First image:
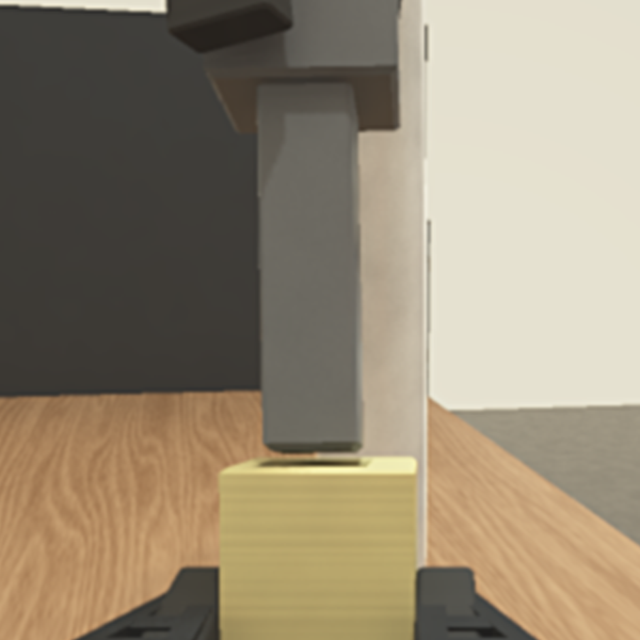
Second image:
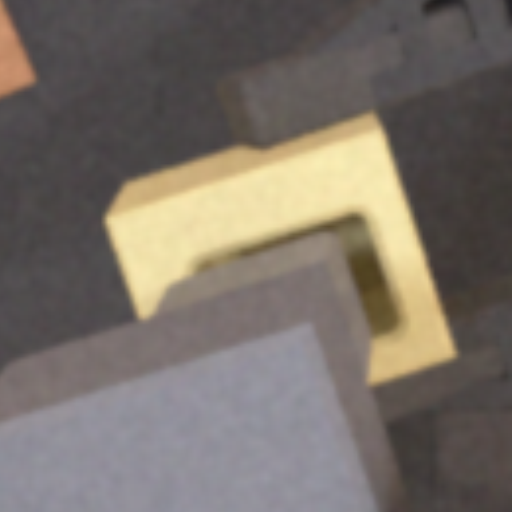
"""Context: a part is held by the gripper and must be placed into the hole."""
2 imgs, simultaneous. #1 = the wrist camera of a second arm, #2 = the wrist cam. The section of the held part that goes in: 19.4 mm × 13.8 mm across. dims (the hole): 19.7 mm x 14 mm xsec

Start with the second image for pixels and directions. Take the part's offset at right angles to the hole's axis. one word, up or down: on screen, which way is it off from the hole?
down
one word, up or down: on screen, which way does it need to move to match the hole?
up
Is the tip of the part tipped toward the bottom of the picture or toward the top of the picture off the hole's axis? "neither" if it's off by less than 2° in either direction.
up
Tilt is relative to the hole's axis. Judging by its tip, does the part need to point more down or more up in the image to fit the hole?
down
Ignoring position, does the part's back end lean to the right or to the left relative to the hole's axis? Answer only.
left
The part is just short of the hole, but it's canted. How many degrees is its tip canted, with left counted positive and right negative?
-3.9°
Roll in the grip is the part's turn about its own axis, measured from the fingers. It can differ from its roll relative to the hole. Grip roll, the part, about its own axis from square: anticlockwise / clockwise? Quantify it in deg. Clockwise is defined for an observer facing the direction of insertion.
19.5° anticlockwise
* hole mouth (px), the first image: (315, 463)
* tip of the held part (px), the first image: (315, 451)
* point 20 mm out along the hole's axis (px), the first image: (315, 327)
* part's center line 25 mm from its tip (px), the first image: (313, 286)
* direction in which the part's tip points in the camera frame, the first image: [0.02, 1.00, -0.04]
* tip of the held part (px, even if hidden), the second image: (270, 313)
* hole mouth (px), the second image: (297, 299)
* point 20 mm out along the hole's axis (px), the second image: (298, 335)
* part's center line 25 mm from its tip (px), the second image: (251, 374)
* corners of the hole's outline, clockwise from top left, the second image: (189, 267), (363, 209), (403, 330), (231, 387)
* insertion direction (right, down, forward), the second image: [-0.07, -0.15, 0.99]
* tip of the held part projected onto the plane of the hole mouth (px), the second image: (270, 311)
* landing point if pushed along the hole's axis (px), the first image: (315, 462)
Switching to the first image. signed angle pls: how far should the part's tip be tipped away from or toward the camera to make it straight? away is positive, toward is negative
+4.5°
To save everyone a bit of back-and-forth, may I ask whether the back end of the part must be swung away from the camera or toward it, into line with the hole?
Toward
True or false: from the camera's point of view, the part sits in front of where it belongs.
False
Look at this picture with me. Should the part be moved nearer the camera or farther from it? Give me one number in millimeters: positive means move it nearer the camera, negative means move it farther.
+3 mm
